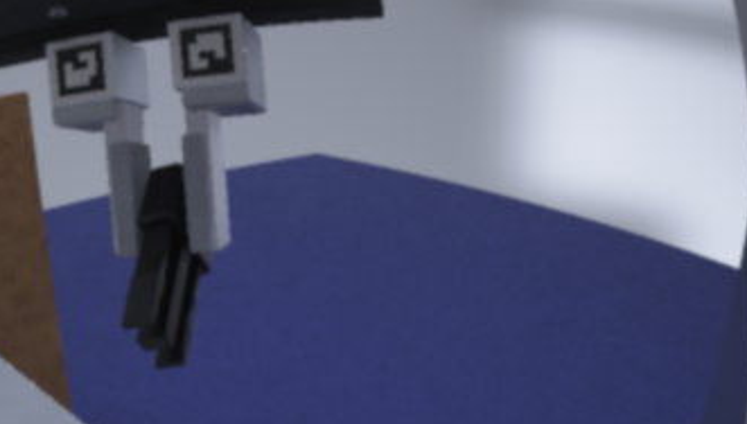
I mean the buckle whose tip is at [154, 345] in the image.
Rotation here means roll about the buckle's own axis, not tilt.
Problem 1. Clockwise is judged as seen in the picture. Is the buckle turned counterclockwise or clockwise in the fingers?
counterclockwise
